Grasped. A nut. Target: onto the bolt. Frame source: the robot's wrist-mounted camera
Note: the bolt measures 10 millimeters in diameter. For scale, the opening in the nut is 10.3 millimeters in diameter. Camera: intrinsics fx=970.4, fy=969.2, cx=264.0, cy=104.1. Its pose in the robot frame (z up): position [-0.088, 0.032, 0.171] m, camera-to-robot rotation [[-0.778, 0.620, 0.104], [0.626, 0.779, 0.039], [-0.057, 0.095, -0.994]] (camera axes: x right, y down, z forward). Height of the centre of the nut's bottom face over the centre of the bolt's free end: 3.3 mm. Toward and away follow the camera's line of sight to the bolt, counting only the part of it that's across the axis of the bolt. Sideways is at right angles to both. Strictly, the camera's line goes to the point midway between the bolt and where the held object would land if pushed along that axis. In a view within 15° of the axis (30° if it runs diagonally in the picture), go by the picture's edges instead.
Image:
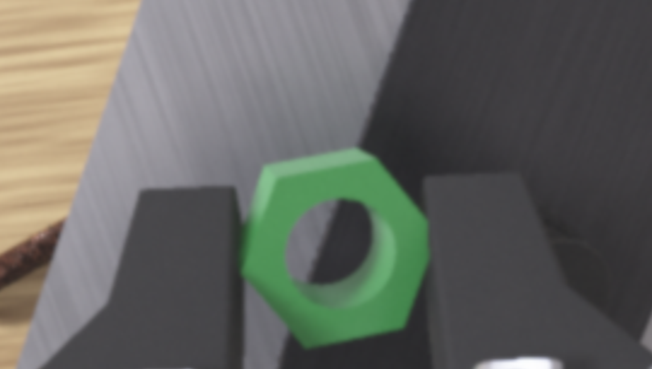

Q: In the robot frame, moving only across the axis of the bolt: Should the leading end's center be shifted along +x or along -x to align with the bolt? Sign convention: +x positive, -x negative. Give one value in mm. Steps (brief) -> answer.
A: Move right ≈ 19.4 mm, along [-0.98, 0.20, 0.00]
Move to the far side ≈ 16.3 mm, along [0.20, 0.98, 0.00]
x: 19.4 × -0.98 + 16.3 × 0.2 = -15.8 mm
Answer: -15.8

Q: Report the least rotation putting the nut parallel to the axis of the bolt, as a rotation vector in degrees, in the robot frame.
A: [5, 9, 0]

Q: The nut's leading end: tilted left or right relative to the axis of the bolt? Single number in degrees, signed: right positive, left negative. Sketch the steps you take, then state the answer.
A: Leading end at [323, 234]
10 mm back along its center line: [344, 257]
If it were straight, that would be at [323, 260]
The difference has a component of 19.3 px right
At about 11.09 px/mm, that's 19.3 / 11.09 = 1.7 mm
Its tail end leans asin(1.7 / 10) = 10° that way, so its leading end points left
Answer: -10

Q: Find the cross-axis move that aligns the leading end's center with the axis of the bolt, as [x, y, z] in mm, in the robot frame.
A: [-15.7, 19.9, 0.0]

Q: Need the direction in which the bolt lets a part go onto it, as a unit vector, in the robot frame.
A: [0.00, 0.00, -1.00]

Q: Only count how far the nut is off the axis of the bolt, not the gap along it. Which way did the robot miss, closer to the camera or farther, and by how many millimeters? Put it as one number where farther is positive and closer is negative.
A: -16.3 mm

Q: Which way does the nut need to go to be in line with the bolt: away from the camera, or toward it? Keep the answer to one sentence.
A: It needs to go away from the camera.

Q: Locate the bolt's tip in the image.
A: [564, 285]

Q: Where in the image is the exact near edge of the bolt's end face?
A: [544, 243]

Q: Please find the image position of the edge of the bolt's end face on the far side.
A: [584, 325]

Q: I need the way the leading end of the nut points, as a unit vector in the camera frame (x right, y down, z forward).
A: [-0.13, -0.07, 0.99]

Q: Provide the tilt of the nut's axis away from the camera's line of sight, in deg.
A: 16

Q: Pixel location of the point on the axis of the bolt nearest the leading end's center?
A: [573, 294]
